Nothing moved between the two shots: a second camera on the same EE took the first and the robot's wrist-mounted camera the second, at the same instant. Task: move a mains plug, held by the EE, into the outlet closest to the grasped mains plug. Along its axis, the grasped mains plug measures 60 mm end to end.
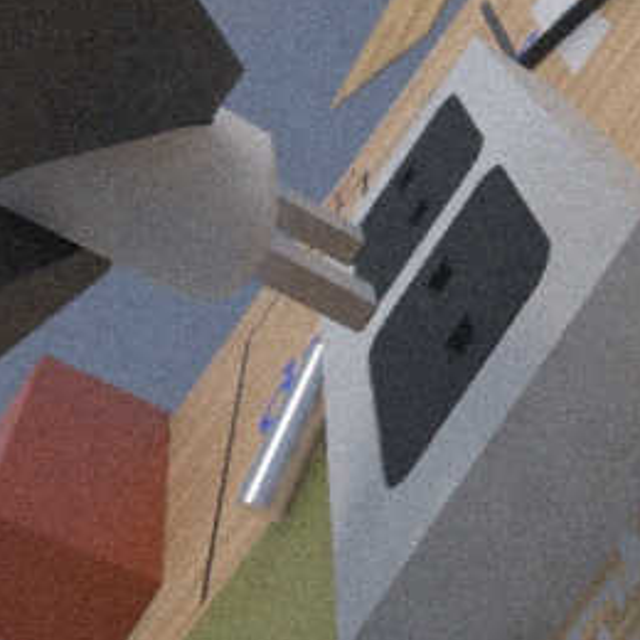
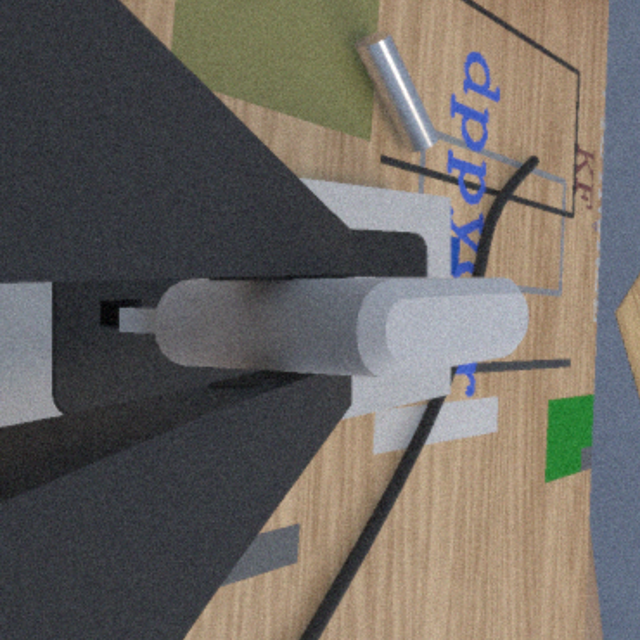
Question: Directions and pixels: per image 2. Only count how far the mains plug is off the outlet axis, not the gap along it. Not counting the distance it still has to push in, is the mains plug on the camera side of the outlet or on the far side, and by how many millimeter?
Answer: On the camera side, 7 mm.
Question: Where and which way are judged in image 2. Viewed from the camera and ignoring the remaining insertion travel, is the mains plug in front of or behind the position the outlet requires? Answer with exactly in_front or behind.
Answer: in_front
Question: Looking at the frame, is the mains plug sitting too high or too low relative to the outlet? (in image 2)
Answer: Too low
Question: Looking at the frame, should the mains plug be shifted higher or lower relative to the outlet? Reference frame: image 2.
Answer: Higher
